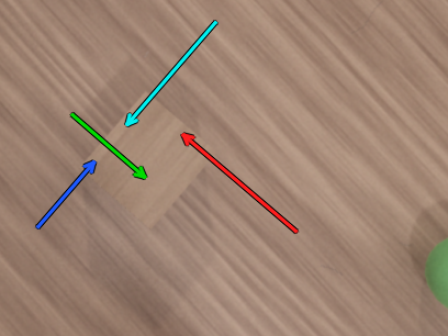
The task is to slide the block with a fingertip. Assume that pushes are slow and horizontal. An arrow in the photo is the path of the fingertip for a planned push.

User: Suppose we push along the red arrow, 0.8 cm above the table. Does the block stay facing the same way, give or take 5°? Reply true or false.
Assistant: false
